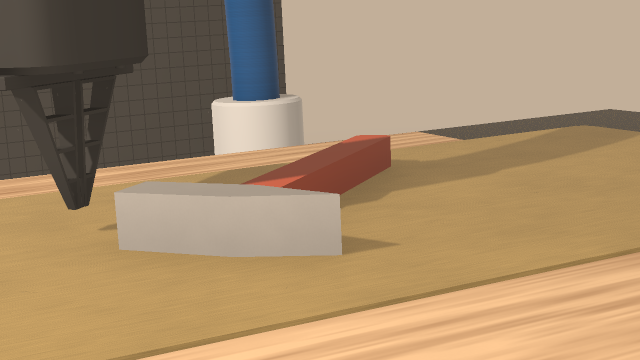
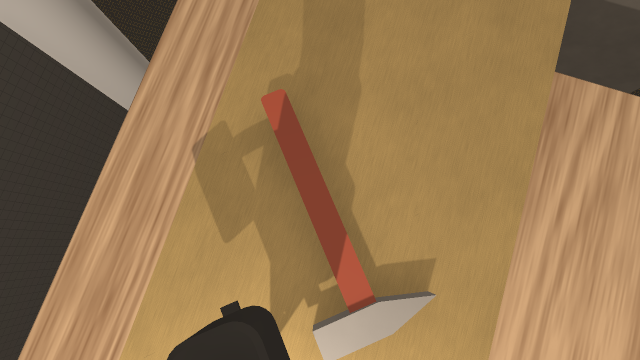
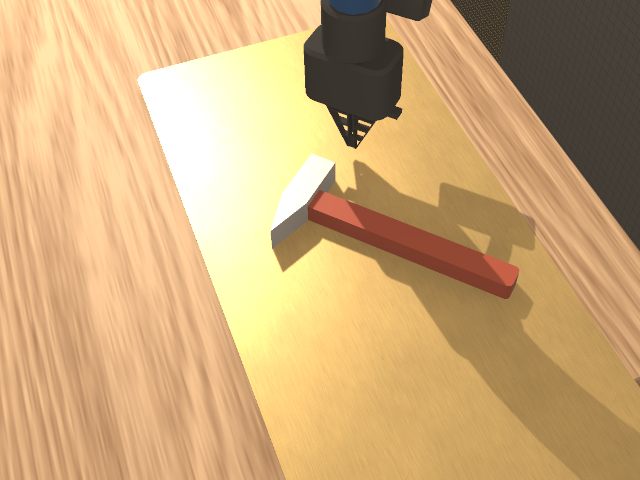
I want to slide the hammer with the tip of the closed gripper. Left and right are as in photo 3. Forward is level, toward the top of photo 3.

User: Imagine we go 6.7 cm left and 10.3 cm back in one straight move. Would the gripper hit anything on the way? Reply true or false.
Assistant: true
